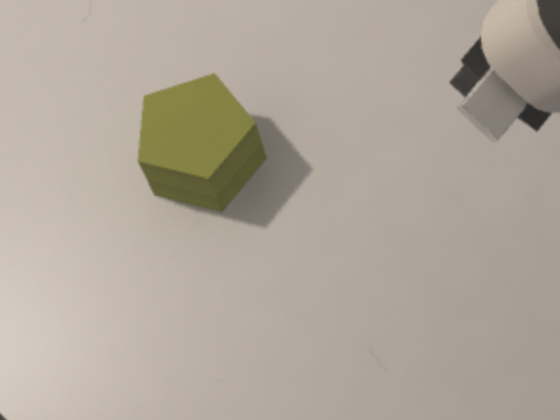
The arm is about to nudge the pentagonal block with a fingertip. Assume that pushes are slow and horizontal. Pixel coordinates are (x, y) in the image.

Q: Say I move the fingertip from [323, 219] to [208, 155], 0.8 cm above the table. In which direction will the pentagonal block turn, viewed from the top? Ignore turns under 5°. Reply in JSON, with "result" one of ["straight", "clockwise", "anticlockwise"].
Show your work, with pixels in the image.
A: In the image, it goes mostly left.
The center of mass is at [199, 143]. Projected to the push's height, it's at [203, 153].
The push's line passes through the center of mass.
Pushing left, through the center of mass, slides it with almost no turn.
Answer: {"result": "straight"}
